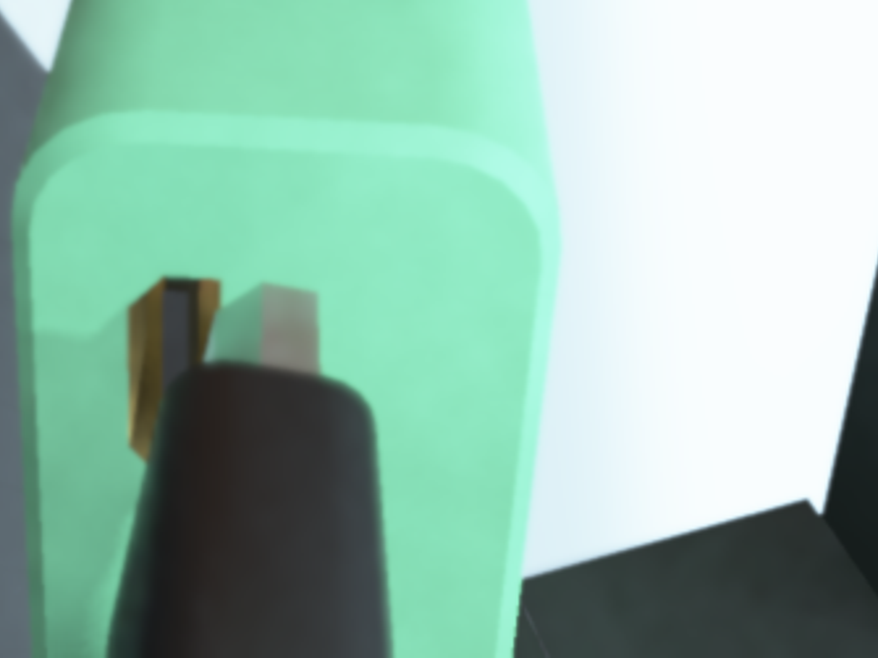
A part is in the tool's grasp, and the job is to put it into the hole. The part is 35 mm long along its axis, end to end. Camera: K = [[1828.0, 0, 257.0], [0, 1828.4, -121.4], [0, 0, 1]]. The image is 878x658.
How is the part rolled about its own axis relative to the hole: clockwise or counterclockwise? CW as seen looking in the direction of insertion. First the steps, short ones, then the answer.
Across its tip, its midline runs from (197, 390) to (287, 406)
Matched to the hole, that would run from (196, 397) to (288, 400)
So it's rolled about 10° clockwise
So: clockwise
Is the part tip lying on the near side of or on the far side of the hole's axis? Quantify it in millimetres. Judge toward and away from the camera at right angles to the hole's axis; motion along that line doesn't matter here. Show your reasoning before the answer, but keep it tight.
Tip at (242, 398), hole at (173, 381)
Gap along the axis ≈ 8.6 mm
Pushed straight in, it lands at (252, 284)
Its miss has a component of 105.1 px to the near side
Scale that way ≈ 14.38 px/mm
Offset = 105.1 / 14.38 = 7.3 mm
So: near side, 7.3 mm
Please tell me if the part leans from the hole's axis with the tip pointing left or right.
left
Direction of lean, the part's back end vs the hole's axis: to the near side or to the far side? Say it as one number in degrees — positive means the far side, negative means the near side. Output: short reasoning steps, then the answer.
If it were straight, the part would be seen about 43° from end-on
It's seen about 38° from end-on
Its back end leans 43 - 38 = 5° to the near side, so its tip points to the far side
So: -5
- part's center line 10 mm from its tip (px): (238, 544)
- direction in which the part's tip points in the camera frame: [0.01, -0.37, 0.93]
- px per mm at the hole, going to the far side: 13.9
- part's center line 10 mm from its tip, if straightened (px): (227, 558)
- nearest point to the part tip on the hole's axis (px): (157, 499)
